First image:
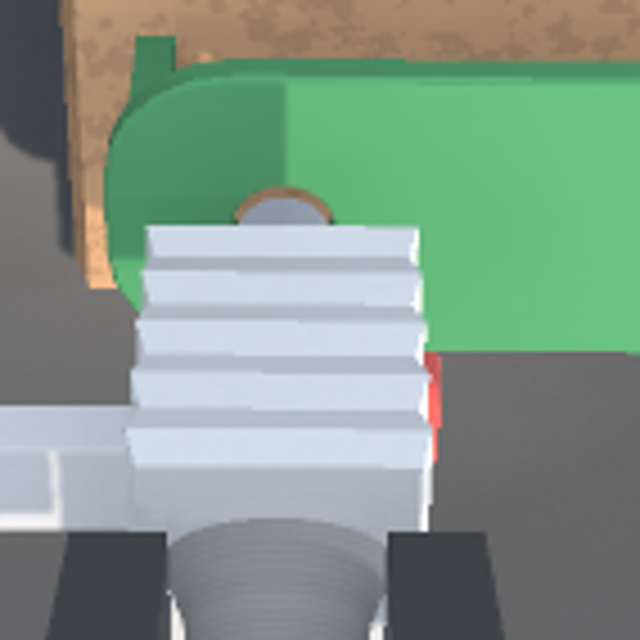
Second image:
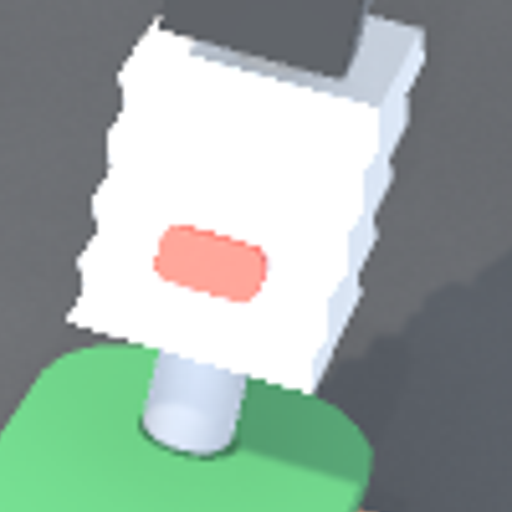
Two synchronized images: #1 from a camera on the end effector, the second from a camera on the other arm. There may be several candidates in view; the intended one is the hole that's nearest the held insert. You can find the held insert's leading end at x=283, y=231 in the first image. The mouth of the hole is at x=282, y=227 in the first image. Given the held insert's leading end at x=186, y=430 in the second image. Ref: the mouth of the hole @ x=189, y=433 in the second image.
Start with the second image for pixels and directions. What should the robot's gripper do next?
It's lined up and straight, so slide it straight in.
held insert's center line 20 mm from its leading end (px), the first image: x=280, y=427
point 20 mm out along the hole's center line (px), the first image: x=280, y=423
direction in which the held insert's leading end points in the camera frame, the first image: [0.00, -0.51, 0.86]
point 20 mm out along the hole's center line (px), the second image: x=249, y=190
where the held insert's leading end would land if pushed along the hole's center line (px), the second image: x=186, y=432
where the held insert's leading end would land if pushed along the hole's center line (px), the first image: x=283, y=230
